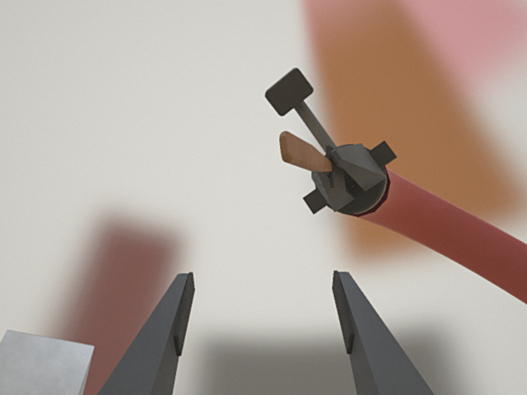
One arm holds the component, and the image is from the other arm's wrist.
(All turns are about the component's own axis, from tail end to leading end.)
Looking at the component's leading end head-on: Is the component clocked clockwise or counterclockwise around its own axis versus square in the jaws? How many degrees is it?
27° clockwise
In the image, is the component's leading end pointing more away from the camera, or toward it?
toward
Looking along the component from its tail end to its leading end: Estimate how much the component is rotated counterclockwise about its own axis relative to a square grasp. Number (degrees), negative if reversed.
27
